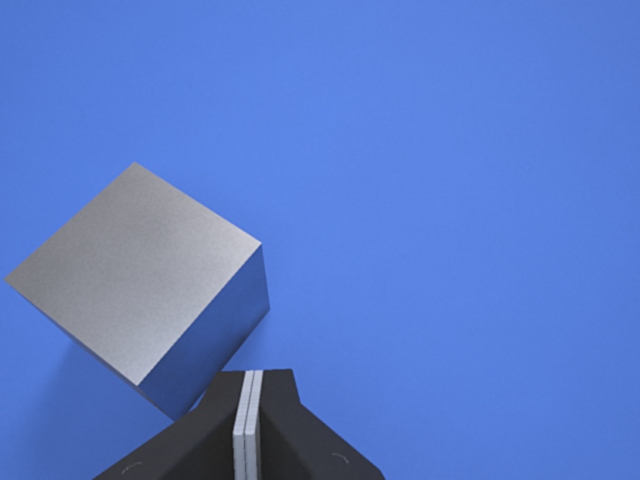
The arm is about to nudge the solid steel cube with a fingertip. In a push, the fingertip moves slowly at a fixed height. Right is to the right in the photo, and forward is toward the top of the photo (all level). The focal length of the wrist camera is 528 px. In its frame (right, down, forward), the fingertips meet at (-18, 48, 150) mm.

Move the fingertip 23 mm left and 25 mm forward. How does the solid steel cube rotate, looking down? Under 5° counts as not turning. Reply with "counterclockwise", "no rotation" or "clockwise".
no rotation

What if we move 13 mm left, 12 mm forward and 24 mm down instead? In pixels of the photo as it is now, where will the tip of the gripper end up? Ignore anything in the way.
(225, 387)

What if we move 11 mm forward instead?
(258, 370)
